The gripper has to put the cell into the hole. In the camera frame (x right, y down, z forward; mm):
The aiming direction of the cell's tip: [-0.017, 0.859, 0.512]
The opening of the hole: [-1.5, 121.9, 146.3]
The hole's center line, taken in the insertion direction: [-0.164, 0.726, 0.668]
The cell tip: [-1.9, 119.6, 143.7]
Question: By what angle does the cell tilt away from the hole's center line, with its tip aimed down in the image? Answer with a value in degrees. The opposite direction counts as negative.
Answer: 12
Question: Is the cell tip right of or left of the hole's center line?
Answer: left
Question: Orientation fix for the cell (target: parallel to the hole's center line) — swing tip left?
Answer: yes
